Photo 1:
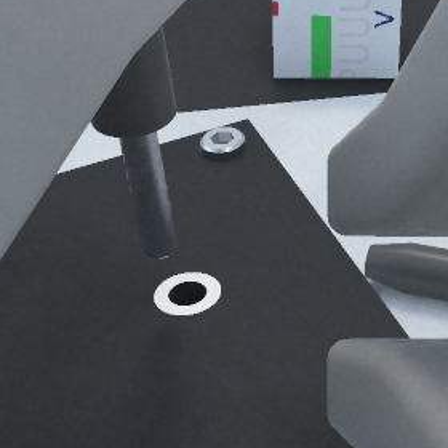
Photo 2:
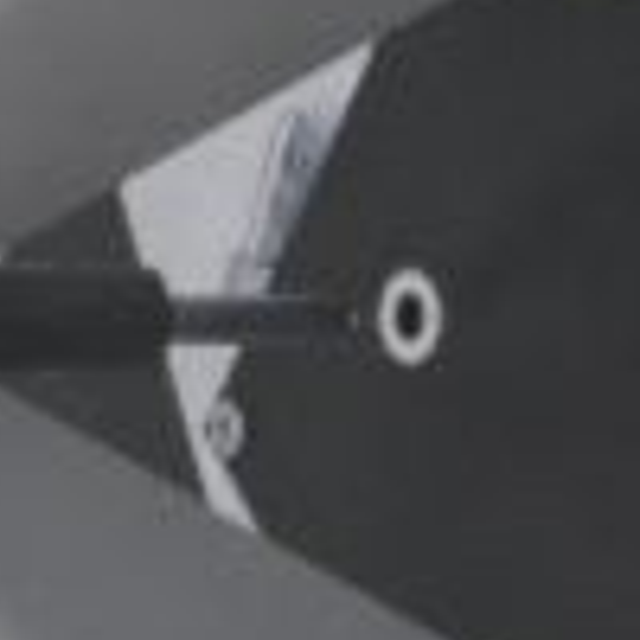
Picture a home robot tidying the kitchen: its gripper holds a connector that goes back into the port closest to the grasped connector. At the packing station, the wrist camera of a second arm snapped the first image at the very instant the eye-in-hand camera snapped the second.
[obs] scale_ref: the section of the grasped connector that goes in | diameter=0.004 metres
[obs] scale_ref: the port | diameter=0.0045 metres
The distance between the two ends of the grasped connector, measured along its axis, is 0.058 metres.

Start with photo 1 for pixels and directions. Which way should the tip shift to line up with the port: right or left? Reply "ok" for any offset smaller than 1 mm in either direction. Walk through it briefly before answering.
Tip at (160, 251), port at (187, 293)
Gap along the axis ≈ 8.3 mm
Pushed straight in, it lands at (171, 308)
Its miss has a component of 18.3 px left
Scale that way ≈ 8.71 px/mm
Offset = 18.3 / 8.71 = 2.1 mm
So: Right
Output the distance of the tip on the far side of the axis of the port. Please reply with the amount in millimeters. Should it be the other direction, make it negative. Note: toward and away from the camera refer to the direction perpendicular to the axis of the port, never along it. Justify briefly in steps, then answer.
Photo 1: tip at (160, 251), port at (187, 293)
Photo 2: tip at (344, 319), port at (409, 316)
Let g be the gap along the axis, d the offset away from photo 1's camera, and s the offset to the right in photo 1
s ≈ -2.1 mm
In photo 1 it looks 5.2 mm out along the axis: 0.78 g + 0.62 d = 5.2
In photo 2 it looks 0.3 mm across the axis (down is positive): 0.63 d - 0.78 s = 0.3
Solving: g = 8.4 mm, d = -2.1 mm
So: -2.1
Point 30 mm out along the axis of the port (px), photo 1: (146, 69)
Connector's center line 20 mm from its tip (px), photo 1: (130, 97)
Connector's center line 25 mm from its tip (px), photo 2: (65, 319)
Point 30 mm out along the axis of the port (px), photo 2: (87, 316)
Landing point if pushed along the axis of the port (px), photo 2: (431, 319)
